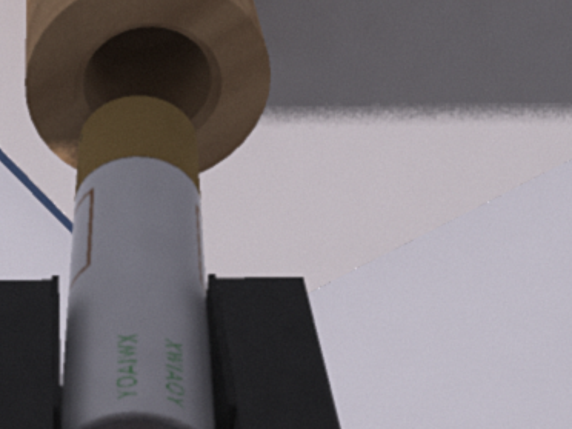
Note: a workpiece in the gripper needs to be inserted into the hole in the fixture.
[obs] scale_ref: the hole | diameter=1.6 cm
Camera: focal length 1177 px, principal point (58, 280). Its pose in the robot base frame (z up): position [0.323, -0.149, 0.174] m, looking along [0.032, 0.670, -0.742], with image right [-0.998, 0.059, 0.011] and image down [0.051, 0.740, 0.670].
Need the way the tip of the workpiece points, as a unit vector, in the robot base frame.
[-0.06, 0.01, -1.00]
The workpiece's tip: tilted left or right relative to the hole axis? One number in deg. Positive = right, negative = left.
+4
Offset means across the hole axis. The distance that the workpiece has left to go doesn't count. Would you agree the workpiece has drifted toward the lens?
No
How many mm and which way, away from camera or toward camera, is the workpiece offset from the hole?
3.0 mm away from the camera.
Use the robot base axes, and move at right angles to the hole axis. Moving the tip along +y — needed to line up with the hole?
No
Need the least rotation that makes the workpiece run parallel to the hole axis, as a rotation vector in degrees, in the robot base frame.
[-1, -4, 0]
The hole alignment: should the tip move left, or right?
Right
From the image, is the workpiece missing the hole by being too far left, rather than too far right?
Yes
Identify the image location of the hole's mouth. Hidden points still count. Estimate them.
(147, 88)
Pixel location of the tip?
(137, 144)
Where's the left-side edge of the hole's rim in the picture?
(83, 96)
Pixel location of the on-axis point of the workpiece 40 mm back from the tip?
(136, 386)
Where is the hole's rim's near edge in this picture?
(141, 32)
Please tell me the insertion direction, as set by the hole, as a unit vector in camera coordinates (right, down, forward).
[-0.01, -0.67, 0.74]
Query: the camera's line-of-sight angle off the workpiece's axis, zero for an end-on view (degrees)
35°
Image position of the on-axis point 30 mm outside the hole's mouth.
(166, 246)
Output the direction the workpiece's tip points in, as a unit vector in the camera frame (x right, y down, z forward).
[0.05, -0.67, 0.74]
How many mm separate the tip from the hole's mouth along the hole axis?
7.2 mm
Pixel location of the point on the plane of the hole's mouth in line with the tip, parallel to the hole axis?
(134, 110)
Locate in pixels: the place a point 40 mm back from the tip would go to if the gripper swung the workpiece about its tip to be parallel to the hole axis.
(163, 388)
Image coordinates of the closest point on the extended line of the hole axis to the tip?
(151, 121)
